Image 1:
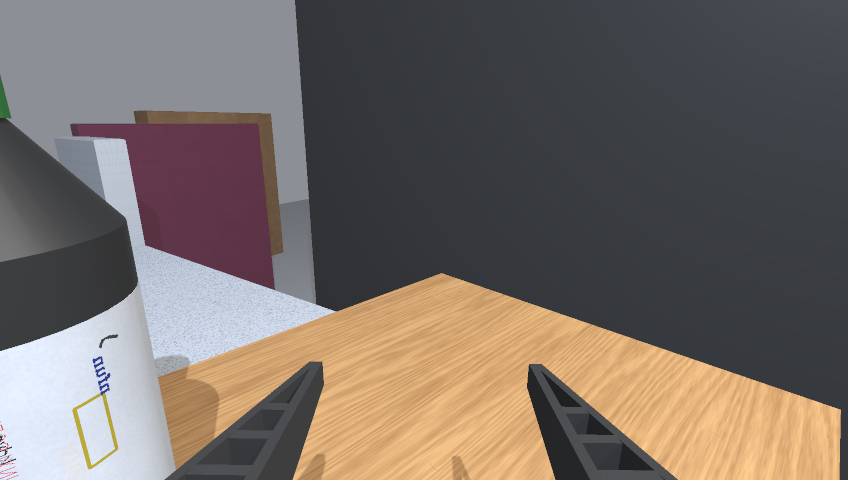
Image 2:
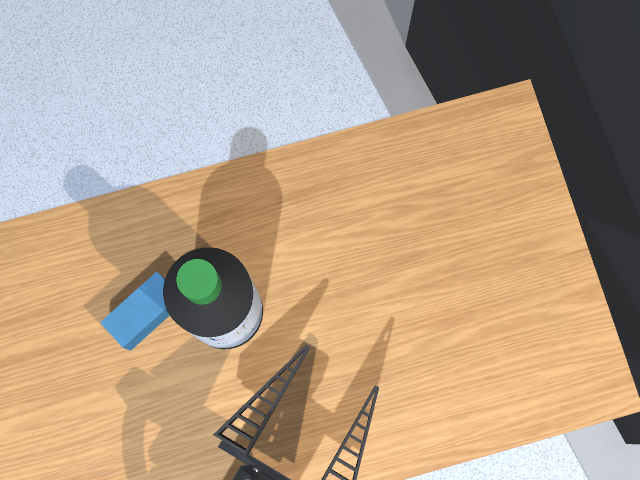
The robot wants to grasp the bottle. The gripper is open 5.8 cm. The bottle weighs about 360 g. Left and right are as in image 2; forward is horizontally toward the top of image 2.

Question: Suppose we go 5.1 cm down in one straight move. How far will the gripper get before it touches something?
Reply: All the way
